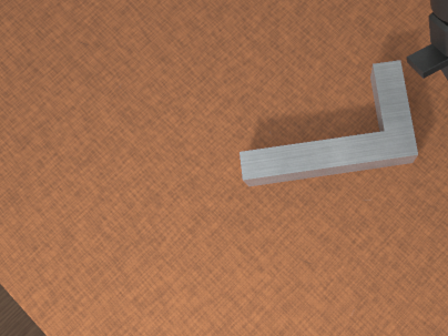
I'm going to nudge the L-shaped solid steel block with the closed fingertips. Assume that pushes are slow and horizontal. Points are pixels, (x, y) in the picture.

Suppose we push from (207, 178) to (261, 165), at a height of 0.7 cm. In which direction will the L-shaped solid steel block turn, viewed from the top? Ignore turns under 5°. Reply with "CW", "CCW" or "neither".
neither
